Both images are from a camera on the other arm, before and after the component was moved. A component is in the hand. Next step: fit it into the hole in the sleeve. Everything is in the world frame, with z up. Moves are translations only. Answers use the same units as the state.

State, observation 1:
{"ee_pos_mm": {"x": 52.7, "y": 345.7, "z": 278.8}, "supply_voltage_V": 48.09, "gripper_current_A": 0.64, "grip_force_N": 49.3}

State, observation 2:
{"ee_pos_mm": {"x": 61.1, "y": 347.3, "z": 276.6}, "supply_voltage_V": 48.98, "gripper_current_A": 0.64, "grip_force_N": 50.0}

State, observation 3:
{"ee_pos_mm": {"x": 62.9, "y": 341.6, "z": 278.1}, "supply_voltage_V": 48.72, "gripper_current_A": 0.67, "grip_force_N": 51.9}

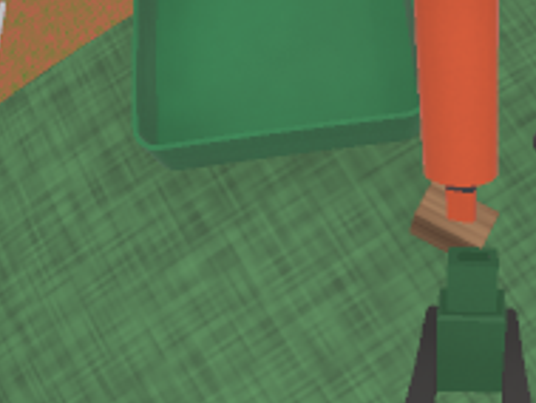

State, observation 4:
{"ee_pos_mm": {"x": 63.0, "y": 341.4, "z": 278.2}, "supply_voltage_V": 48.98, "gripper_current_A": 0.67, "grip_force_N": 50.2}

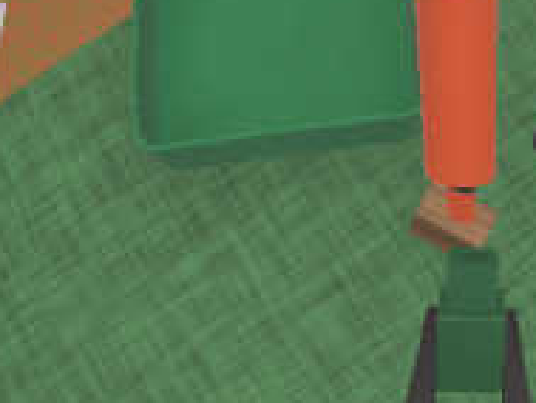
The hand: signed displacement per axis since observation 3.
{"x": 0.1, "y": -0.2, "z": 0.1}
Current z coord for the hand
278.2 mm
